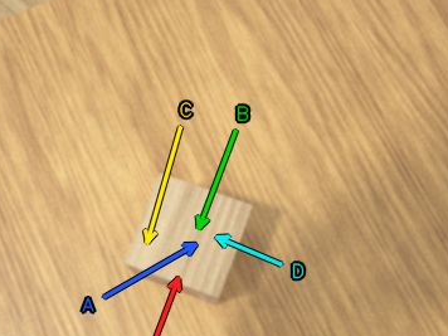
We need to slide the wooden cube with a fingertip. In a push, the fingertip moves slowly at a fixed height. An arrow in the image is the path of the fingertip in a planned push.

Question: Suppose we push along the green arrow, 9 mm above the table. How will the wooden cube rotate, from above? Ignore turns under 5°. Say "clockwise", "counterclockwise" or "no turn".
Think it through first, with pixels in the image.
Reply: The push goes from [235, 130] to [199, 227].
In the image, it goes mostly down.
The center of mass is at [189, 243].
The push's line passes through the center of mass.
Pushing down, through the center of mass, slides it with almost no turn.
Answer: no turn
